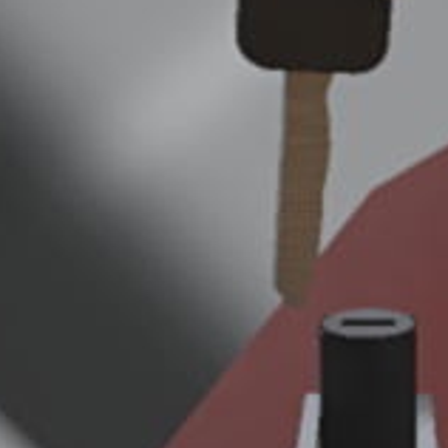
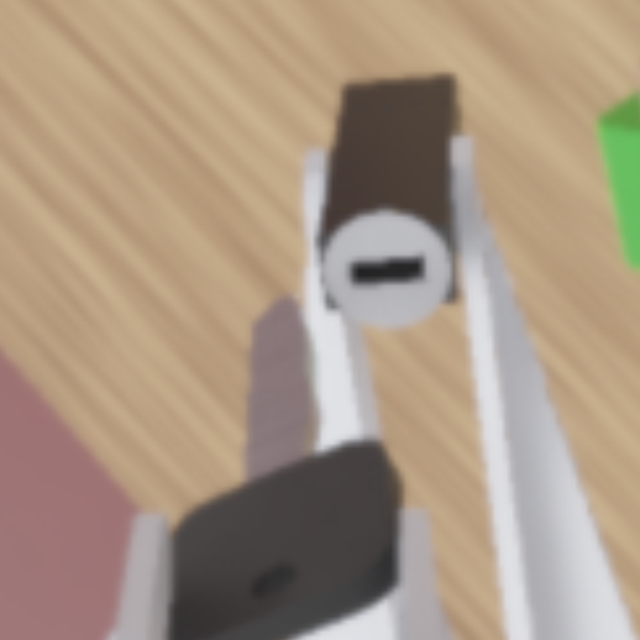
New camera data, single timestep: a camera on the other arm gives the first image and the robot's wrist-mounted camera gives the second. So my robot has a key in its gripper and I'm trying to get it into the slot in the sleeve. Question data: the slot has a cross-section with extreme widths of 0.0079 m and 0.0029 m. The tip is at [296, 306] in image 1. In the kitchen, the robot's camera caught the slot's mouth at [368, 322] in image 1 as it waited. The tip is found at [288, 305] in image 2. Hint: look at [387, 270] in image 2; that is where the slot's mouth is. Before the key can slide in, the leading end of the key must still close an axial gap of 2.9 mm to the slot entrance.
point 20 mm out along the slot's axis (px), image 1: [367, 187]
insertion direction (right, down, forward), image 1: [0.00, 0.98, 0.20]
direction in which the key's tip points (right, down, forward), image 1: [-0.08, 0.97, 0.22]
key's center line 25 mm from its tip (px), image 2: [286, 431]
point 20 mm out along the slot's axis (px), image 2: [377, 364]
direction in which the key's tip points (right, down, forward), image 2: [-0.02, -0.40, 0.92]
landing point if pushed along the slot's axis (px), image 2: [291, 292]
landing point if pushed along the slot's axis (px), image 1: [297, 325]

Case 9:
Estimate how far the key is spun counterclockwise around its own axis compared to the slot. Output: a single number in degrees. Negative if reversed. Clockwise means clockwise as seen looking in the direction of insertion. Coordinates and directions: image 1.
19

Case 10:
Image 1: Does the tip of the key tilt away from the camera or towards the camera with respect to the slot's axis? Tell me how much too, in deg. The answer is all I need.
1 degree away

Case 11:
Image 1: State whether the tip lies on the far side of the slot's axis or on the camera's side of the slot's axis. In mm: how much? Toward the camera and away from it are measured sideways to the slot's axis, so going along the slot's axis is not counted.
1.0 mm to the camera's side

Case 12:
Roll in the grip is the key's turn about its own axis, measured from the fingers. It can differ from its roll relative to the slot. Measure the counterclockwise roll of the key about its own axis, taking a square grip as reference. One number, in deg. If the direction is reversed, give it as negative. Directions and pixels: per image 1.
25

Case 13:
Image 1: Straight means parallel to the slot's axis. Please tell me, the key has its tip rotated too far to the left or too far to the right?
Too far to the left.

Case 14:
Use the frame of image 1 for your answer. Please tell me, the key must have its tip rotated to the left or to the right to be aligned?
To the right.

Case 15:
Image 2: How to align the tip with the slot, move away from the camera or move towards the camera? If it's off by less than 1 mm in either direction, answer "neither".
towards

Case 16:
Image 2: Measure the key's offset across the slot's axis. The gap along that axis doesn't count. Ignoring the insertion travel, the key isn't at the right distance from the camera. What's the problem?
It's too far from the camera.

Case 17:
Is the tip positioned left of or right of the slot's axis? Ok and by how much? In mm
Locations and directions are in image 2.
9.5 mm left
